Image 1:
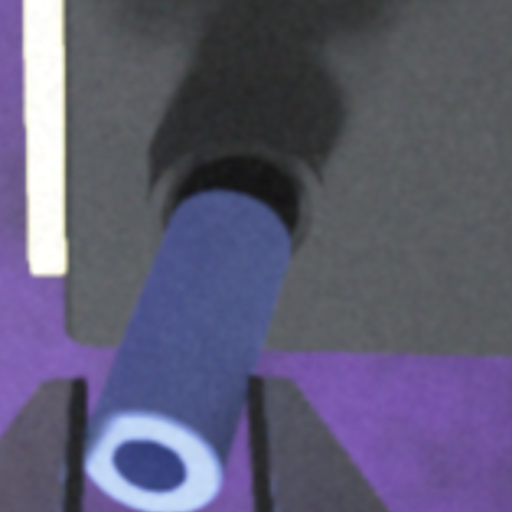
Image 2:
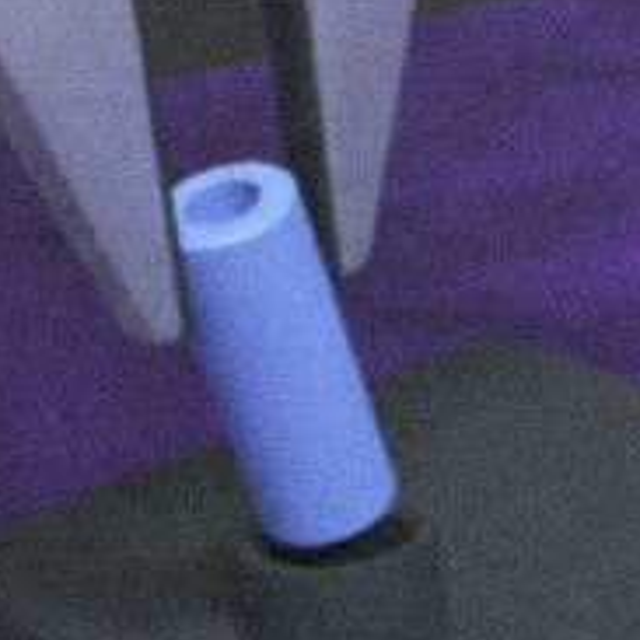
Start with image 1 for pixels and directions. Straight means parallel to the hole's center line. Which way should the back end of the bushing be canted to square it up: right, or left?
It should be canted right.
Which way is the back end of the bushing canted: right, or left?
It's canted left.
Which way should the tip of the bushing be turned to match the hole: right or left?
Left
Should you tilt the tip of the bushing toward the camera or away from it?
away
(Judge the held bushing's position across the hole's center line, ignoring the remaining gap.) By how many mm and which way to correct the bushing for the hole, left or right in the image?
0.9 mm right
